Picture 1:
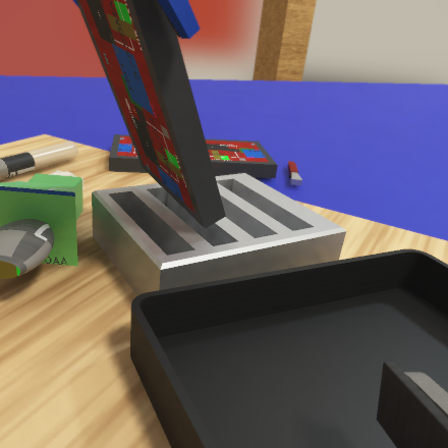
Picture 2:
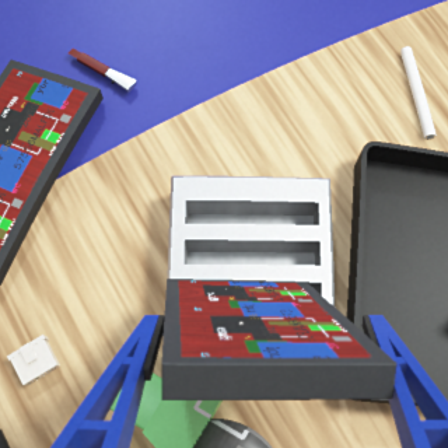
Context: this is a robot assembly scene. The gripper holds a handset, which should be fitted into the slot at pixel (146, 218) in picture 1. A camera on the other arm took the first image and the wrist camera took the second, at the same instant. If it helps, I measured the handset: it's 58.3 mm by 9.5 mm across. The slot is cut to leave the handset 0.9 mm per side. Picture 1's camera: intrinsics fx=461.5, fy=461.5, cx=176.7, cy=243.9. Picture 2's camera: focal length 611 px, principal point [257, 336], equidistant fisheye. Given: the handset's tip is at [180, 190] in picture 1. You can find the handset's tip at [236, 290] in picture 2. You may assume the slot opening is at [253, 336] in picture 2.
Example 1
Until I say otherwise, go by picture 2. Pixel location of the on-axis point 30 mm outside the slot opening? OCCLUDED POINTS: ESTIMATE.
[256, 324]

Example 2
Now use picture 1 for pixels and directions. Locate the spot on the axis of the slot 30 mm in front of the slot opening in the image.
[149, 145]

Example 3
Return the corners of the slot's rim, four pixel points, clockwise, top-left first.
[107, 193], [131, 191], [195, 249], [167, 255]

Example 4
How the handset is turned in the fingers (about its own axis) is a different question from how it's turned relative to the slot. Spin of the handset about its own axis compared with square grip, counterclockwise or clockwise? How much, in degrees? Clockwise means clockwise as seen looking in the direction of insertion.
Clockwise, 3 degrees

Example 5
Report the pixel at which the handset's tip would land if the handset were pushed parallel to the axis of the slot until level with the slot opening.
[178, 206]

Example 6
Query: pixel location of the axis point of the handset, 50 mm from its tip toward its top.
[142, 80]

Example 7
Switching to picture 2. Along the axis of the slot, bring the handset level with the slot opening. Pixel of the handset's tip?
[236, 294]

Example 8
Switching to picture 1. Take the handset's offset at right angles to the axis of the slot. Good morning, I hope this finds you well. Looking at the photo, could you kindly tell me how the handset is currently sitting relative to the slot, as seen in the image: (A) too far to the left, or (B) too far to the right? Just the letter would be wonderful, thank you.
B

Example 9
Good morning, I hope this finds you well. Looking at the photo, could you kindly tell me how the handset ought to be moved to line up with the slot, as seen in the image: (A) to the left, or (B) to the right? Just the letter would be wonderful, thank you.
A

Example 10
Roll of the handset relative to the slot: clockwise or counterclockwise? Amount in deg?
Clockwise, 1 degree

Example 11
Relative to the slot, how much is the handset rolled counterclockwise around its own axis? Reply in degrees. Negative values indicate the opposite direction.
-1

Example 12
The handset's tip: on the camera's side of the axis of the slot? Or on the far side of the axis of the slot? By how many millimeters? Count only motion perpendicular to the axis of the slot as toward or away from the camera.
Far side, 14.7 mm

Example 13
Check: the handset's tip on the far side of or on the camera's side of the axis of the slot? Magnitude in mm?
Far side, 14.7 mm

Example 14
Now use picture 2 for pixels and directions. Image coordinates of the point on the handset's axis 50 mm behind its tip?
[251, 319]

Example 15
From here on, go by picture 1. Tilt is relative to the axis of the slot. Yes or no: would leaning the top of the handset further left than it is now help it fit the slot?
no

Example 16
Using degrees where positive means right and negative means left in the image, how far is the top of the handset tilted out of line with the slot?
-19°

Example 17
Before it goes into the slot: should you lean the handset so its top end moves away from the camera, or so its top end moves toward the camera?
away

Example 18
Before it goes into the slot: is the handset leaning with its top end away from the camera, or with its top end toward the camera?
toward

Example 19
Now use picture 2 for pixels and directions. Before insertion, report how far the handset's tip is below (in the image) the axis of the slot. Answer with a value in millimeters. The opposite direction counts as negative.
-18.3

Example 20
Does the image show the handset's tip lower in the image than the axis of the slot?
No

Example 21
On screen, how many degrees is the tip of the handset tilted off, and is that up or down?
24°, up

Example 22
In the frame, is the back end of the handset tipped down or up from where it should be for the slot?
down
